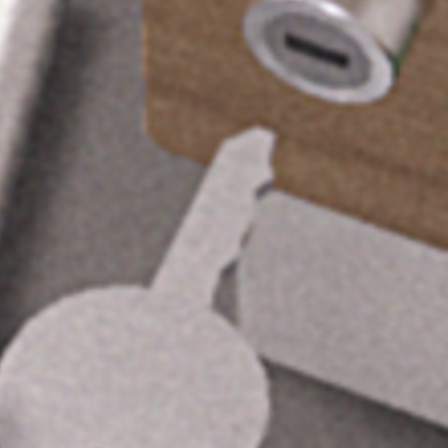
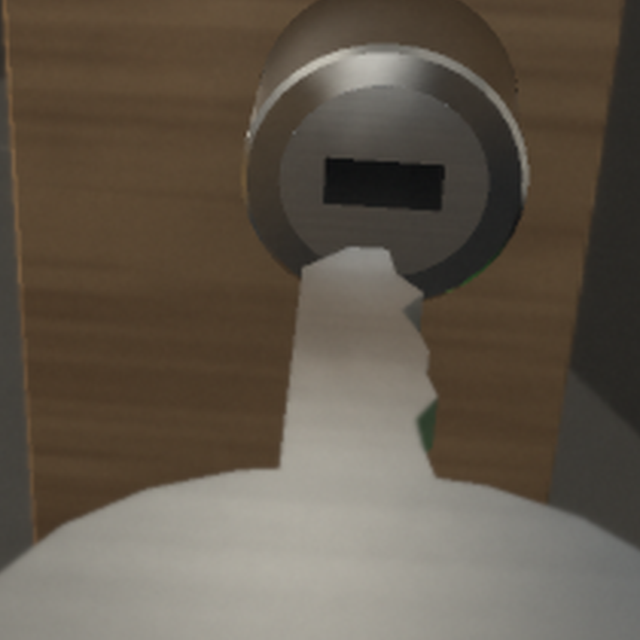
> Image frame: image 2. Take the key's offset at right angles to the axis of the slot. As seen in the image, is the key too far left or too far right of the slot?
Too far left
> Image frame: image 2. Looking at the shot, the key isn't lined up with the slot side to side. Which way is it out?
Left
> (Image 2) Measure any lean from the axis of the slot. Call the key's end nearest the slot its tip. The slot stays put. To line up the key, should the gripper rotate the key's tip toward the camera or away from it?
Rotate the tip 3° toward the camera.
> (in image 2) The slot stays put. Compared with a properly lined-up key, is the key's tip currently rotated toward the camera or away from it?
The tip is rotated 3° away from the camera.
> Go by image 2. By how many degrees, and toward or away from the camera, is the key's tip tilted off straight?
3 degrees, away from the camera.
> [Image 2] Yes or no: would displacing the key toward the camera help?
No
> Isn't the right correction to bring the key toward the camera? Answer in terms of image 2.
No
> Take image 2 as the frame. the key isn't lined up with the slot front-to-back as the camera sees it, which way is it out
forward, toward the camera
